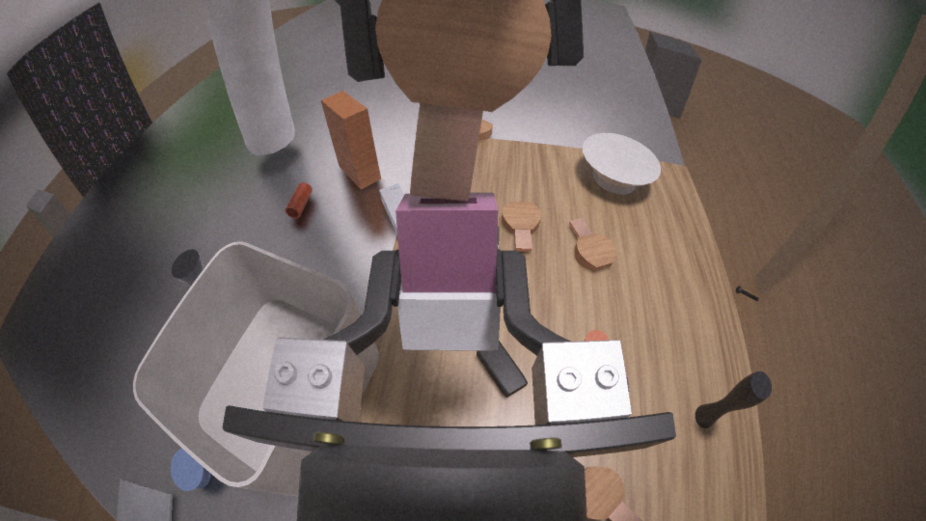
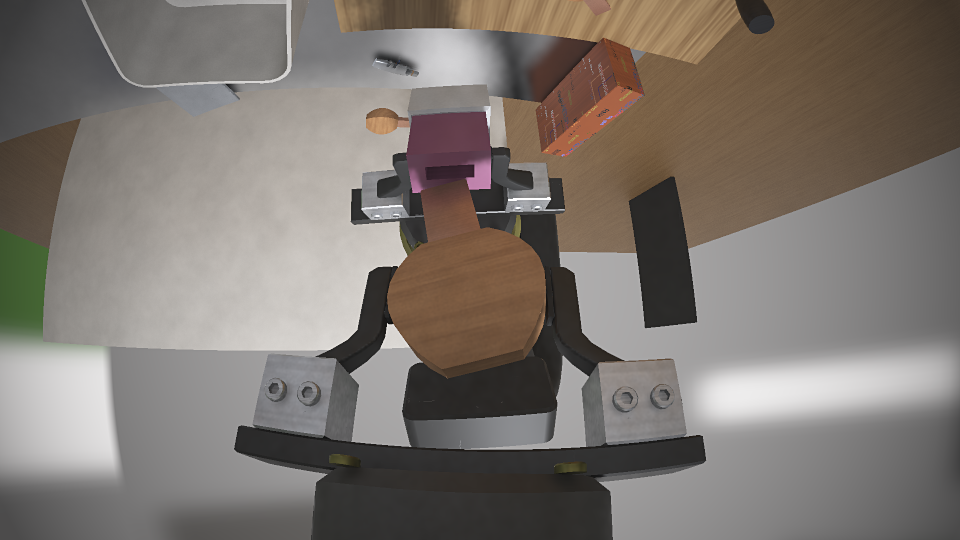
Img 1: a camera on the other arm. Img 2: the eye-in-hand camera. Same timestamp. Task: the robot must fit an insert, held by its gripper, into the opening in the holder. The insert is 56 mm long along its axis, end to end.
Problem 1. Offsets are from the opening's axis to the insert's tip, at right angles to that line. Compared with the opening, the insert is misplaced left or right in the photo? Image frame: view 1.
Left
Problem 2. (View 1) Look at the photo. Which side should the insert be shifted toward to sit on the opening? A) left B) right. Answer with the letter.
B
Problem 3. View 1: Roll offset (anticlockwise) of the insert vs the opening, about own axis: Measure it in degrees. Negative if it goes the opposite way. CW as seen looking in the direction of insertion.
8
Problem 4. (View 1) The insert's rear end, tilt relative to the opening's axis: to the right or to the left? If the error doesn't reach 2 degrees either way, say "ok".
right
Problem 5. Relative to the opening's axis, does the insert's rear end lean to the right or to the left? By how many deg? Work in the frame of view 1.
right, 8 degrees
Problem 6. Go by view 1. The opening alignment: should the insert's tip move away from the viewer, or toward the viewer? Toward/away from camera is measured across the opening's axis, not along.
away
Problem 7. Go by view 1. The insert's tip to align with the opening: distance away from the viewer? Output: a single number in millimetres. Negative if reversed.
4
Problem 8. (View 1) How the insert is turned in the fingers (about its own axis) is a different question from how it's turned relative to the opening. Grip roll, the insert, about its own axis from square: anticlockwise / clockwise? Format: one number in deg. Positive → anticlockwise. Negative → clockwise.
7
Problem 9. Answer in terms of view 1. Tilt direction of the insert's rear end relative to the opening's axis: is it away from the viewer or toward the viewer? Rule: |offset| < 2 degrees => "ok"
ok
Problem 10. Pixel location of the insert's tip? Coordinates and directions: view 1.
[438, 195]
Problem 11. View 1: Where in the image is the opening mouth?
[448, 200]
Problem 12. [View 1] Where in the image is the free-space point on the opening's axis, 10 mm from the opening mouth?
[447, 161]
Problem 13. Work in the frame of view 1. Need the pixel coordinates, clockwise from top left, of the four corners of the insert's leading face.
[411, 190], [465, 195], [467, 201], [410, 195]
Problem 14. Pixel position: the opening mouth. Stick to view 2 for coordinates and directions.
[450, 172]
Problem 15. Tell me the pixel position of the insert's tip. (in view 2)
[444, 189]
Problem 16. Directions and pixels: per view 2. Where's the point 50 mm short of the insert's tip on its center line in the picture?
[478, 340]
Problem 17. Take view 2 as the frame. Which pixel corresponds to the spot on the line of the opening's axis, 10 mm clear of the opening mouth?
[450, 194]
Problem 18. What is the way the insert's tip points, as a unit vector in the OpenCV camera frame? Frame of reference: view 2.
[-0.21, -0.80, 0.57]
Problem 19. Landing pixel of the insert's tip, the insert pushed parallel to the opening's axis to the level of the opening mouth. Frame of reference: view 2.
[444, 183]
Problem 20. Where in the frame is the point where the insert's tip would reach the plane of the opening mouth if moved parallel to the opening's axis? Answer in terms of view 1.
[439, 206]
